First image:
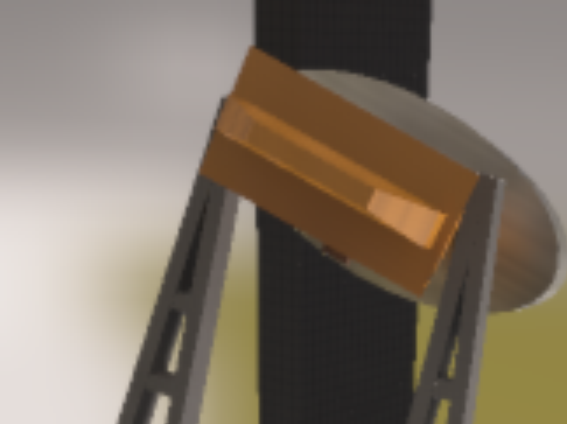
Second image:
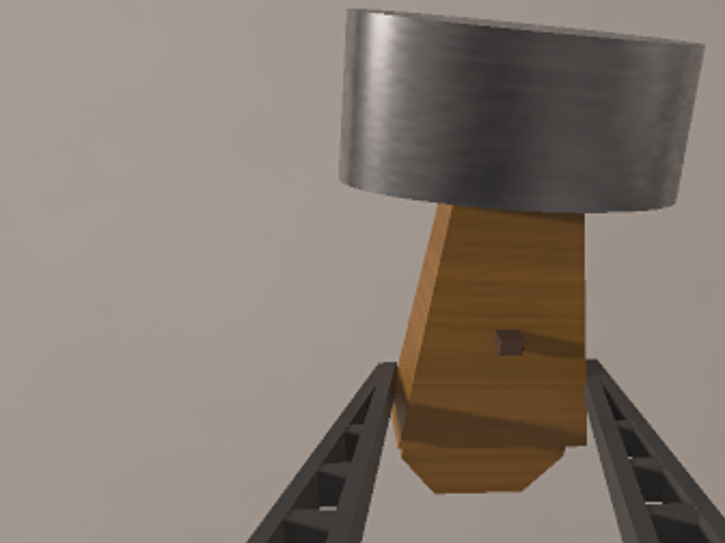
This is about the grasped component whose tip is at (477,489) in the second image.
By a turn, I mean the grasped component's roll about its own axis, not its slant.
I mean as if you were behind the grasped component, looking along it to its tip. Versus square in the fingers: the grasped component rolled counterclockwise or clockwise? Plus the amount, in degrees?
Counterclockwise, 11 degrees
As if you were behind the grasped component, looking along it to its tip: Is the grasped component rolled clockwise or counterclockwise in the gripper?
Counterclockwise
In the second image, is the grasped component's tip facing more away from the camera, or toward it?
Away
